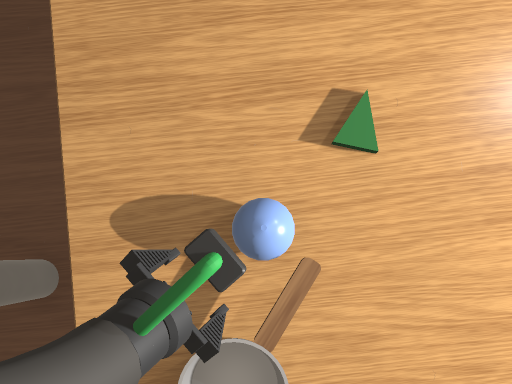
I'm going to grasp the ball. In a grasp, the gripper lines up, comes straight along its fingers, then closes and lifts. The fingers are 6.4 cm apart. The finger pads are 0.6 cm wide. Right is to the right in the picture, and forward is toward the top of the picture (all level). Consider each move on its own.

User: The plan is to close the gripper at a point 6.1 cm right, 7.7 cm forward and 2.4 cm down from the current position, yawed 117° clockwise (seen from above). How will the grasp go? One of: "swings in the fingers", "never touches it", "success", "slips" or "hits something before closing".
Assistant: never touches it

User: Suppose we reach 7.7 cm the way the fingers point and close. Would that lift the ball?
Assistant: No.
